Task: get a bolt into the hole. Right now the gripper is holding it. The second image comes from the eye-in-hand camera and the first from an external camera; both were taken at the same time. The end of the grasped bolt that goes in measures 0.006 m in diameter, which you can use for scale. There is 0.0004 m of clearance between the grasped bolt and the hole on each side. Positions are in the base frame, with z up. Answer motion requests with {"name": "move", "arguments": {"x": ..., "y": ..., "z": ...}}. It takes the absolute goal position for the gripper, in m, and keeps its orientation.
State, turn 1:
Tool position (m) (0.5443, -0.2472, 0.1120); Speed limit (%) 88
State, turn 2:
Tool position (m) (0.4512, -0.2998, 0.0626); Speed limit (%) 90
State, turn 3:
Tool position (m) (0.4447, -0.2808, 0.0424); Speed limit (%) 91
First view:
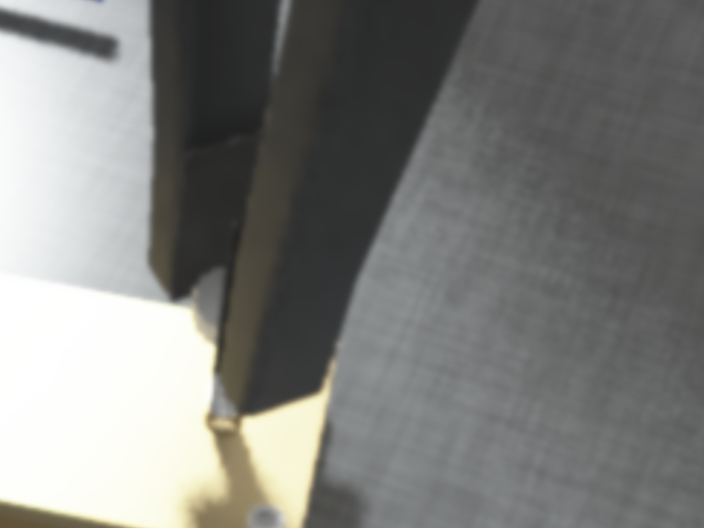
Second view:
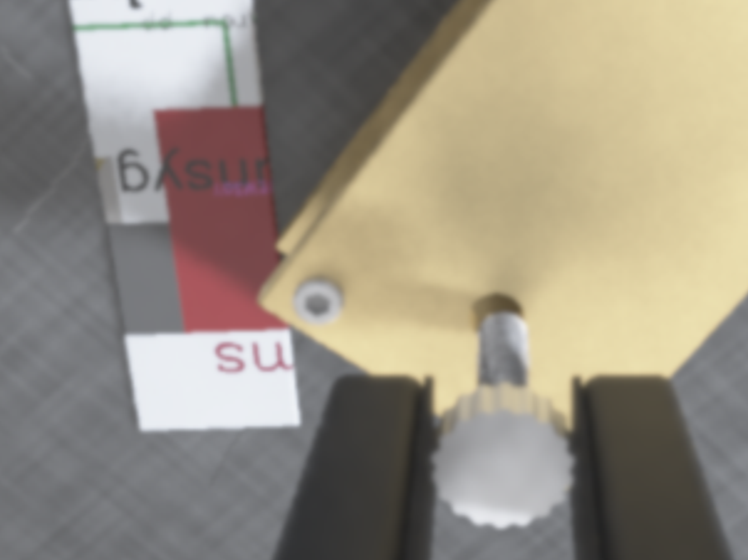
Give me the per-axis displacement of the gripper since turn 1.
(-0.0996, -0.0336, -0.0696)

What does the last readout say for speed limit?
91%

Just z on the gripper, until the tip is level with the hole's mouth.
{"name": "move", "arguments": {"x": 0.4447, "y": -0.2808, "z": 0.0390}}

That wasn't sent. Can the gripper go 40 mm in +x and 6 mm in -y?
{"name": "move", "arguments": {"x": 0.4847, "y": -0.2868, "z": 0.0424}}
